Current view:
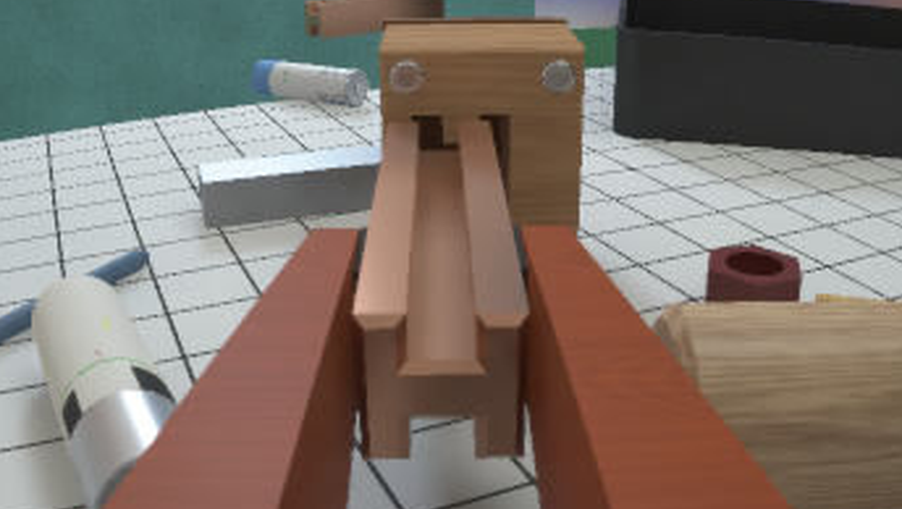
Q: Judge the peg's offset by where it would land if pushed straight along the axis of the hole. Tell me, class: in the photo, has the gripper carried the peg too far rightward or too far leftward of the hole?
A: It has carried it too far leftward.
